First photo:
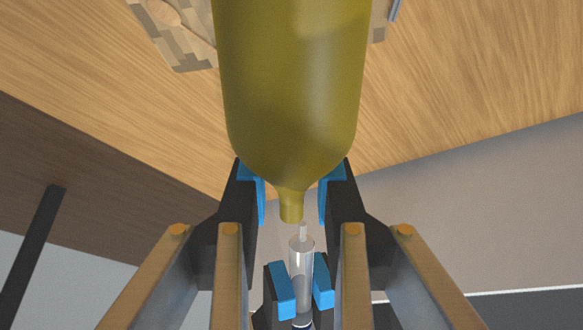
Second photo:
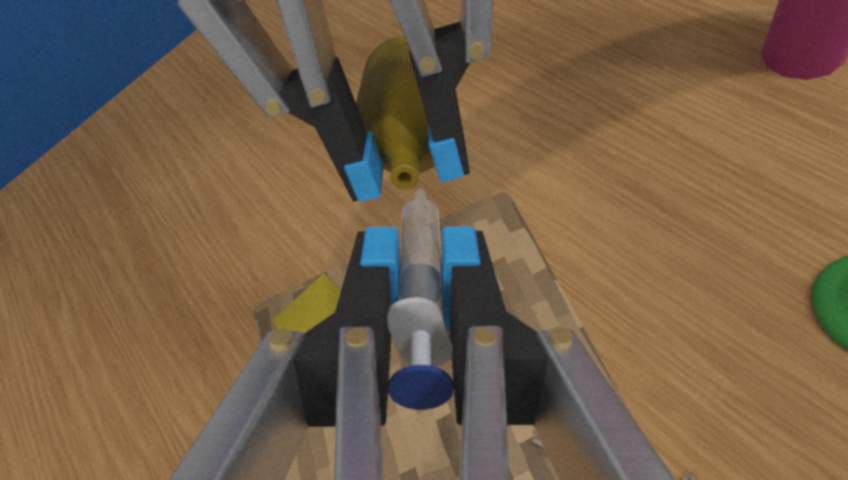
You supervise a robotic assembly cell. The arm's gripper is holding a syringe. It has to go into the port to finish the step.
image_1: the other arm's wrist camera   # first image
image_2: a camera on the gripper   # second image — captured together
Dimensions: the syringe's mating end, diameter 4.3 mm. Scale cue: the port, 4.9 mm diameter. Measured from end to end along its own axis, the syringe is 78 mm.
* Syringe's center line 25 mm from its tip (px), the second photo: (420, 239)
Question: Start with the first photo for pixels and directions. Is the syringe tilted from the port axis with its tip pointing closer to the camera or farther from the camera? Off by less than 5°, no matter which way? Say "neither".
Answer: neither
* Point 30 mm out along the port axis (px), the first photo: (291, 262)
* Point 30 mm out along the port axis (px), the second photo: (402, 230)
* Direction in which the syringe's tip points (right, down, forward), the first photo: [0.00, -0.81, -0.59]
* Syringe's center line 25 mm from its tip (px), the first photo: (301, 261)
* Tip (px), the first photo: (302, 223)
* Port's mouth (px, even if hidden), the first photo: (291, 216)
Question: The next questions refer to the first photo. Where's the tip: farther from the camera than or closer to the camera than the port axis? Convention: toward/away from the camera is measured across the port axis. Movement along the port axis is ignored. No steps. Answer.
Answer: Farther
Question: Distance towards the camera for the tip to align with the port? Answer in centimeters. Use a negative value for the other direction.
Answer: +0.29
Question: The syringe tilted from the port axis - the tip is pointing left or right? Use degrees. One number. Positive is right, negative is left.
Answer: 0
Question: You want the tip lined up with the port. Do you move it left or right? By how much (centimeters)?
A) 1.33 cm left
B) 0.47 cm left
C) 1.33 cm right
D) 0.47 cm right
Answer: B
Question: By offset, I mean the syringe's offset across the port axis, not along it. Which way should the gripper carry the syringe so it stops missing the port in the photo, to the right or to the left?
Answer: It should carry it to the left.
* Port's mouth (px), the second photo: (404, 178)
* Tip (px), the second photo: (420, 193)
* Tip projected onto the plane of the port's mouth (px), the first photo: (302, 211)
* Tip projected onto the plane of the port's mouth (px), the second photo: (420, 181)
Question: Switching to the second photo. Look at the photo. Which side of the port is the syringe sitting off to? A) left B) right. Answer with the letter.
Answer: B
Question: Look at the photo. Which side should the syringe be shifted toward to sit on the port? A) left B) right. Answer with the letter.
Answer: A
